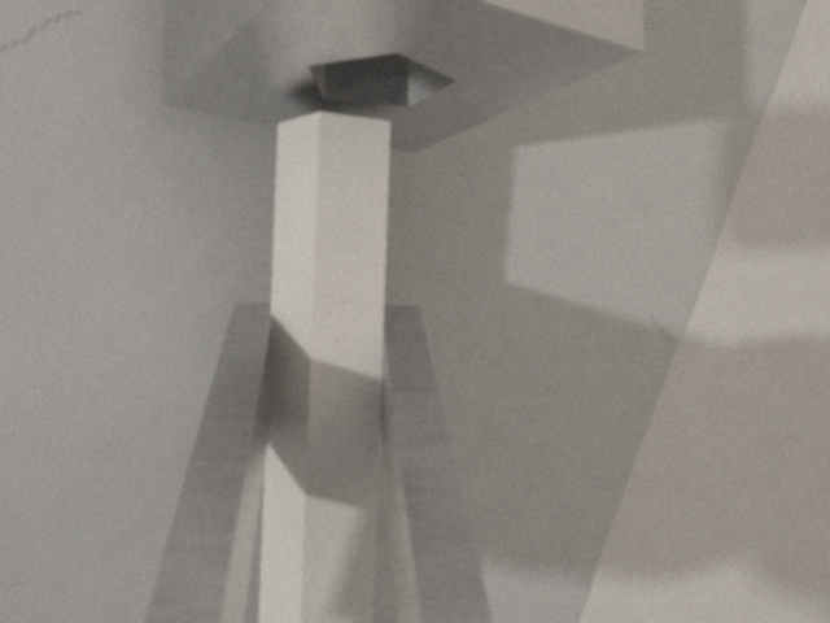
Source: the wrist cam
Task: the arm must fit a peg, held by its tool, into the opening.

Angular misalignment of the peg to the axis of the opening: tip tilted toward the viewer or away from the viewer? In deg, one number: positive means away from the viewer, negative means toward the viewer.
-5
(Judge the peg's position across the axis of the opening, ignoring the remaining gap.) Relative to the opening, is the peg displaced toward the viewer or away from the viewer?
Away from the viewer
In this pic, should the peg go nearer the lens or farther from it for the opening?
Nearer
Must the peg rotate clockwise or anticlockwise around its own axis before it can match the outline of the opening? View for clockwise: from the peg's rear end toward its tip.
Clockwise
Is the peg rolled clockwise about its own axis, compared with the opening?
No
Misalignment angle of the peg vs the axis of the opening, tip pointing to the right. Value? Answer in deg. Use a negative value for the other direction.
1
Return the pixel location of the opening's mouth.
(378, 82)
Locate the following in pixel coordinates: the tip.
(339, 126)
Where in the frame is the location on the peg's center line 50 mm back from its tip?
(326, 480)
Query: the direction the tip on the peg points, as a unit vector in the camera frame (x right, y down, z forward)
[0.03, -1.00, 0.02]
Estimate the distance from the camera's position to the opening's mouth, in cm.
11.9 cm
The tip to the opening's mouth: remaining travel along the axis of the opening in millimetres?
2.4 mm
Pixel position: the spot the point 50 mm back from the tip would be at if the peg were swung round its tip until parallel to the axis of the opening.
(332, 484)
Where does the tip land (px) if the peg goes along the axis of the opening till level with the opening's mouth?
(339, 110)
